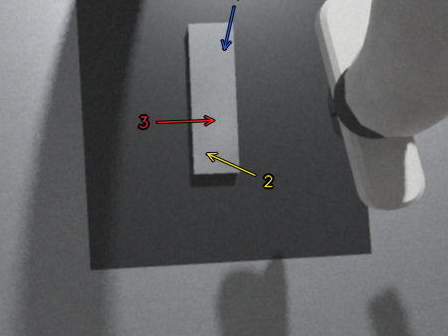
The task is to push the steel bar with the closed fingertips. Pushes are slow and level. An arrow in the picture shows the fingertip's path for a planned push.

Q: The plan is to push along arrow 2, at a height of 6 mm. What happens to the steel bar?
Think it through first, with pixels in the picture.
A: The push goes from [255, 175] to [207, 153].
In the picture, it goes mostly left.
The center of mass is at [212, 99].
The push's line passes below the center of mass.
Pushing left, below the center of mass, turns it clockwise.
Answer: It slides, and turns clockwise by about 25° (seen from above).
